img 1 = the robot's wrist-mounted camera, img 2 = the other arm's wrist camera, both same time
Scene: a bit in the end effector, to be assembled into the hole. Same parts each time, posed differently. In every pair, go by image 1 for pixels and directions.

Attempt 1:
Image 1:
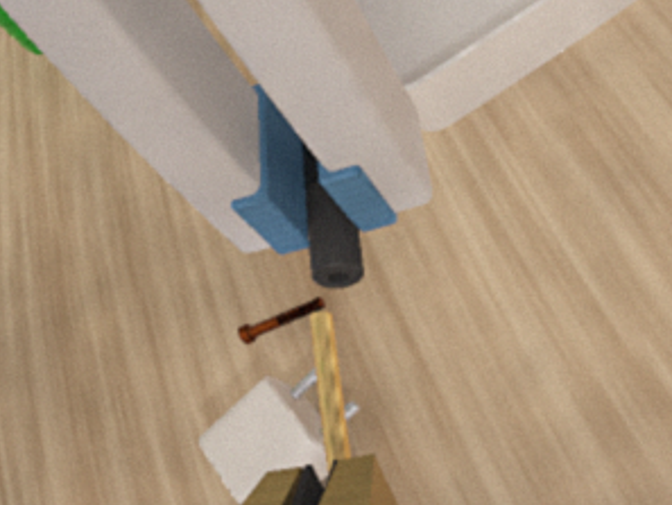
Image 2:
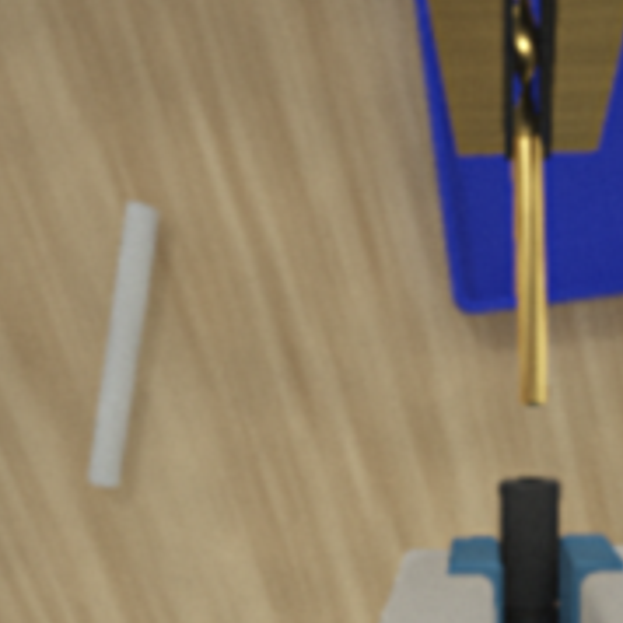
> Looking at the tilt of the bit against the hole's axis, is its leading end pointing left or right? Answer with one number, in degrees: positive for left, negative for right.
0.8
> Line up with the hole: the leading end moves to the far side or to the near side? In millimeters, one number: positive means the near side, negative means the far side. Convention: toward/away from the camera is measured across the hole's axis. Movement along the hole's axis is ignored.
-8
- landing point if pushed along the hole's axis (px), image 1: [315, 254]
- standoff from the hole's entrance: 10 mm

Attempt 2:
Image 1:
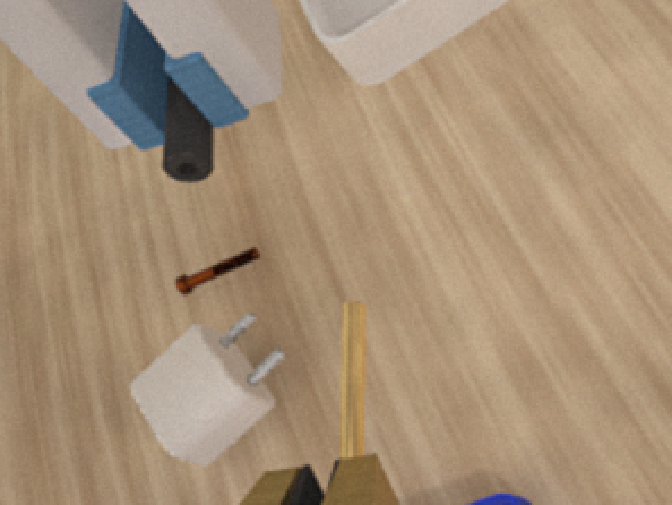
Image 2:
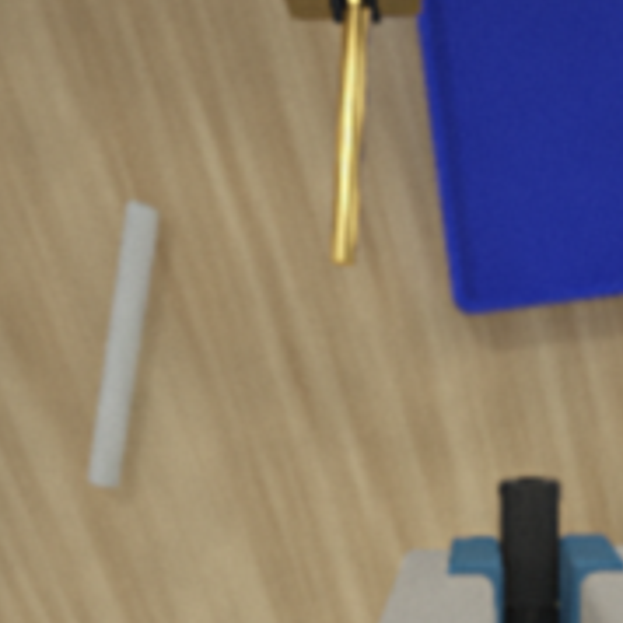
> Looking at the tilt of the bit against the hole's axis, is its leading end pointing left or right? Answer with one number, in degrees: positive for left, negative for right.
-7.0
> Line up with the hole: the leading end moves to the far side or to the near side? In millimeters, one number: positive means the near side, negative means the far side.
-5
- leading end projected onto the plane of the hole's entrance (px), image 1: [337, 151]
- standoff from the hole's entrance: 27 mm

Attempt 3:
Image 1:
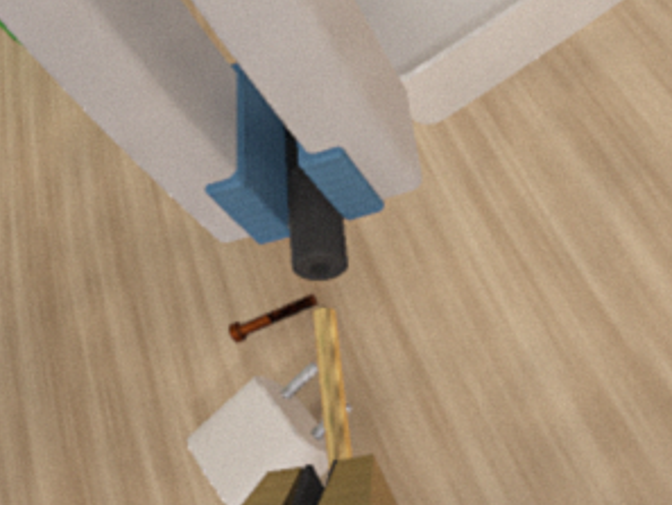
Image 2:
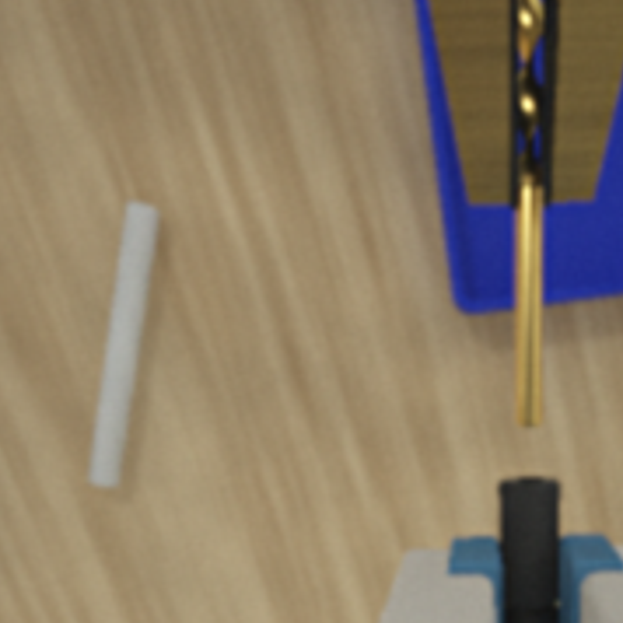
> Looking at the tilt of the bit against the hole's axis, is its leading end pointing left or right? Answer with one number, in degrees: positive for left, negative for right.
0.0
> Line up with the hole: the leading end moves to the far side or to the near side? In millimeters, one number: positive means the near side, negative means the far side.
0
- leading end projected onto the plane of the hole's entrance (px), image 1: [320, 269]
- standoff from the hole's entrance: 7 mm

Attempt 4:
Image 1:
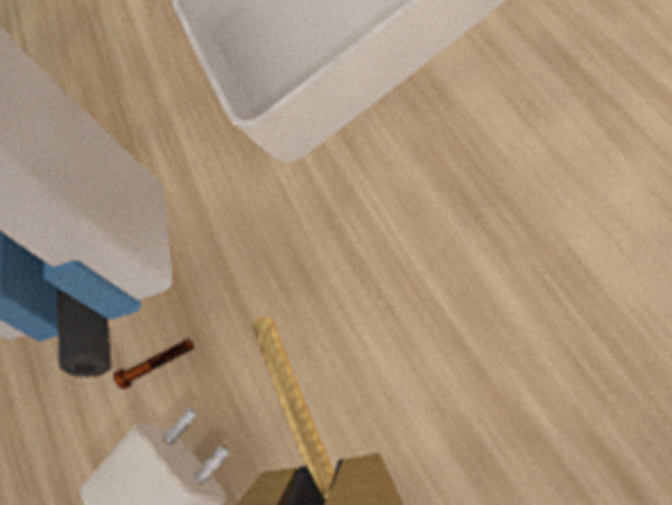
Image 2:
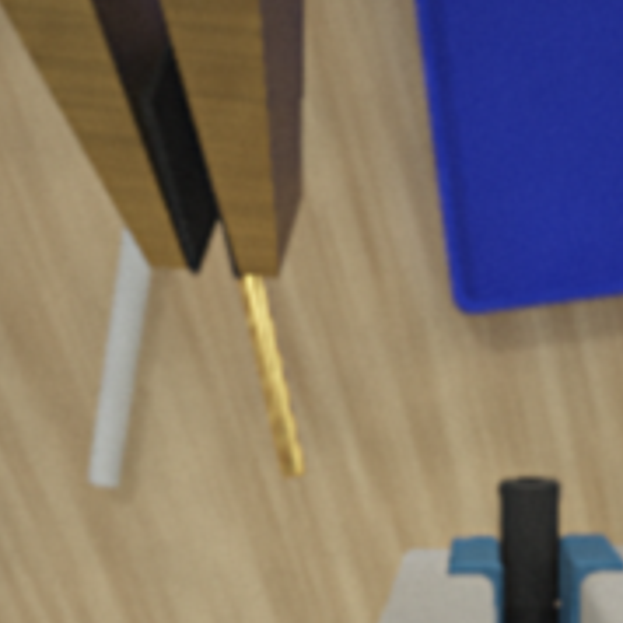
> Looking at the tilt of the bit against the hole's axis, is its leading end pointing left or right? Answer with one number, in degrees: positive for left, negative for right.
8.7
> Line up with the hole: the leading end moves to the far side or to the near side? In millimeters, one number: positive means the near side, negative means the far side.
-15
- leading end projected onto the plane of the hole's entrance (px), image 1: [260, 313]
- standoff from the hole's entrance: 1 mm

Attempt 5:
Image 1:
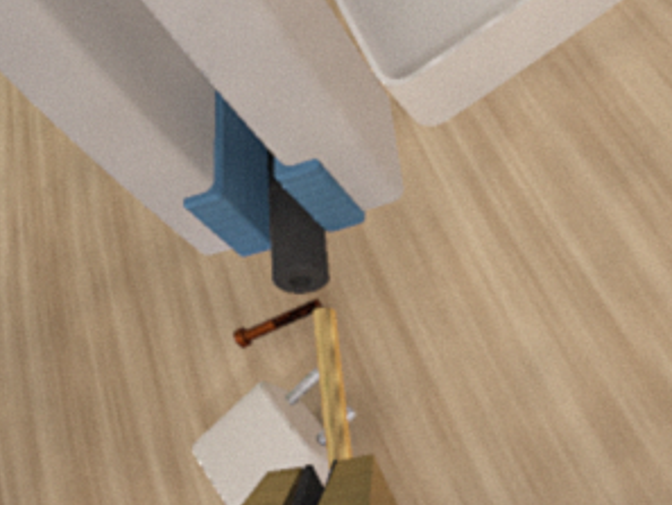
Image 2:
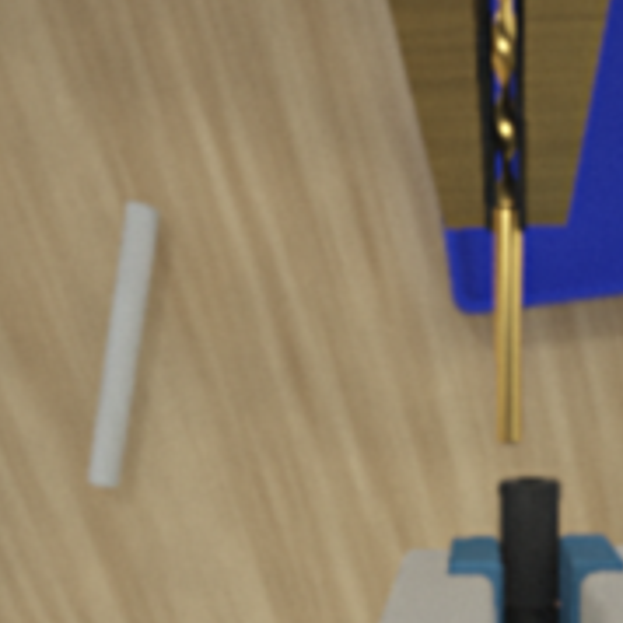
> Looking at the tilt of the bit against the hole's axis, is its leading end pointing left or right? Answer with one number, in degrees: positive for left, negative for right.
0.0
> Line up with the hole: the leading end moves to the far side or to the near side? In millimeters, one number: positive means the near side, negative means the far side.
0
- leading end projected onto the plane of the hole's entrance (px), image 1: [321, 281]
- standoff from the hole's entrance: 5 mm

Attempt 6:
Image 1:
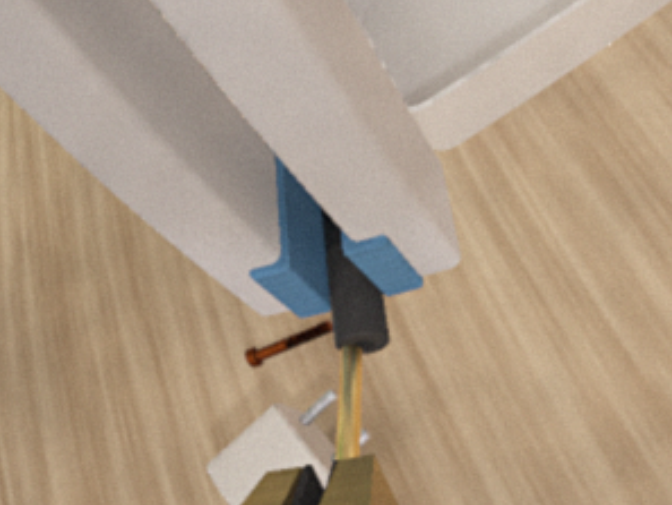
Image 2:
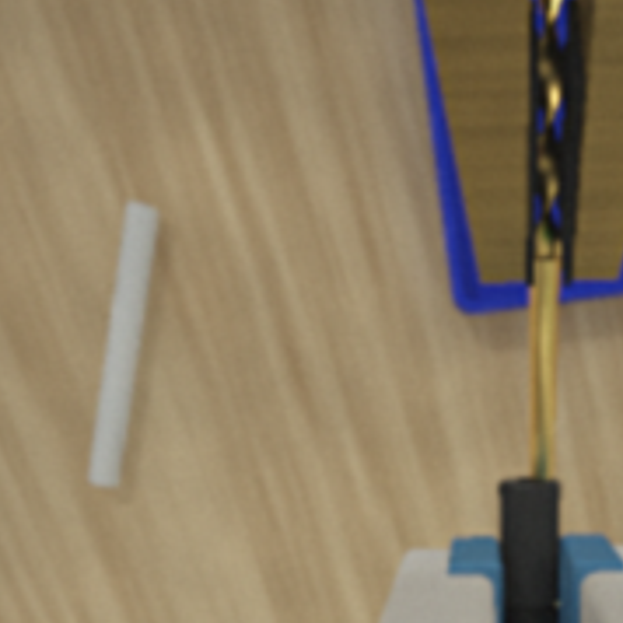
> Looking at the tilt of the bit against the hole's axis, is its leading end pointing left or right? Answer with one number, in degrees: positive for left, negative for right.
-6.4
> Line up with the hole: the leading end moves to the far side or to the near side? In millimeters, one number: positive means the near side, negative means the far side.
0
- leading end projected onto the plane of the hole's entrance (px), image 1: [351, 346]
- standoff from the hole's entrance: 1 mm
